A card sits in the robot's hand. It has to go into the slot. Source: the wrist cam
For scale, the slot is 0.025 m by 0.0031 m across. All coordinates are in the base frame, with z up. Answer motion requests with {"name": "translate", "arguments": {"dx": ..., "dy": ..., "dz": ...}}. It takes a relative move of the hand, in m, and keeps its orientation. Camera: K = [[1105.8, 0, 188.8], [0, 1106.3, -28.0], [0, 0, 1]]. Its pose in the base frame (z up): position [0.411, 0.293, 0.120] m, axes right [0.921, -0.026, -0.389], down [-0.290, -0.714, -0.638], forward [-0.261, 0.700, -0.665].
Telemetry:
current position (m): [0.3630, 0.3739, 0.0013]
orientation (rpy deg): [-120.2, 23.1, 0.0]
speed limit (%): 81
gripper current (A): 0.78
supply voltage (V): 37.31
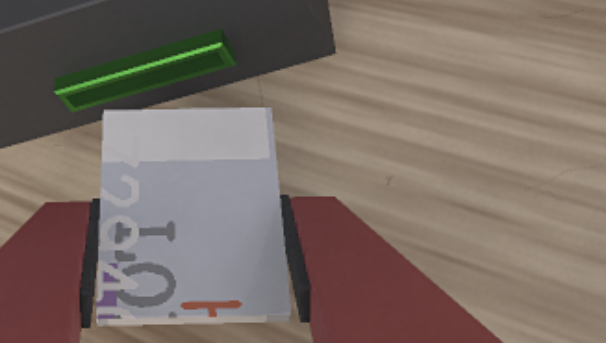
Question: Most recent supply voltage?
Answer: 37.31 V

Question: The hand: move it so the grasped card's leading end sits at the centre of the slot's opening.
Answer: {"name": "translate", "arguments": {"dx": -0.0068, "dy": 0.0080, "dz": 0.0002}}
